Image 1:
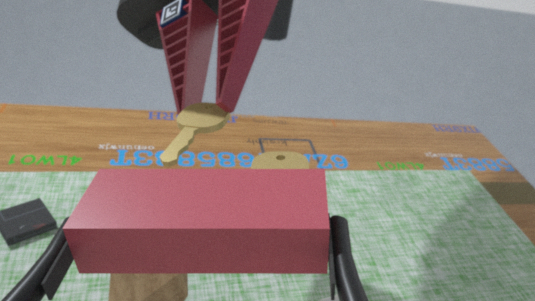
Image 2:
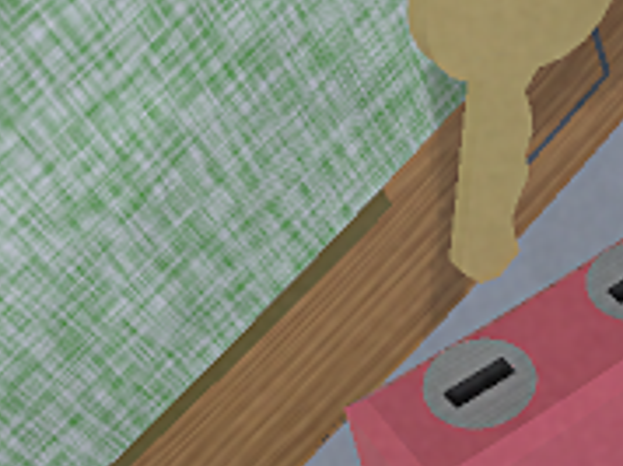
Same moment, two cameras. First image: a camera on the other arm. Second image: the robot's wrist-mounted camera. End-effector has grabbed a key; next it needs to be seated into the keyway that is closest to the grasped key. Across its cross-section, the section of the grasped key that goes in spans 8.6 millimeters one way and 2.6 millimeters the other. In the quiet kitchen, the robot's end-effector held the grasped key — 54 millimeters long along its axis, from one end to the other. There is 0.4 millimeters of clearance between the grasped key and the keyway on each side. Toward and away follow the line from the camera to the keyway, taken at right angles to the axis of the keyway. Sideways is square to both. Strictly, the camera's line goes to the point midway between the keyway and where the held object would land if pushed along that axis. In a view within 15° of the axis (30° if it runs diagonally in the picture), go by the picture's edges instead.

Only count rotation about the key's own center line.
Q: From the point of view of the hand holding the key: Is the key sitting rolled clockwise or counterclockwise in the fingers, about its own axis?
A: Counterclockwise

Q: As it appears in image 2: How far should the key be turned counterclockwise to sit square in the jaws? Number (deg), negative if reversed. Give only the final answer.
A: -27

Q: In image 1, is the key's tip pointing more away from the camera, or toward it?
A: Toward
